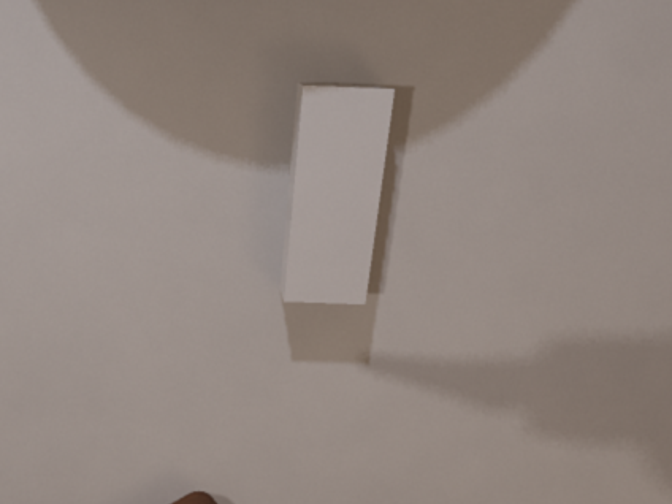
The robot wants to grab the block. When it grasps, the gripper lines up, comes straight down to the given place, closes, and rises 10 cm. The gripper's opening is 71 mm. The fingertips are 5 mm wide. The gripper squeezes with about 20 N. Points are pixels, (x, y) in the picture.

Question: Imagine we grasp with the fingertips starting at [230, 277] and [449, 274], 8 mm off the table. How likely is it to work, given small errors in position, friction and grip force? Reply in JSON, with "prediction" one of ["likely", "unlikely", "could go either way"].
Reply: {"prediction": "likely"}
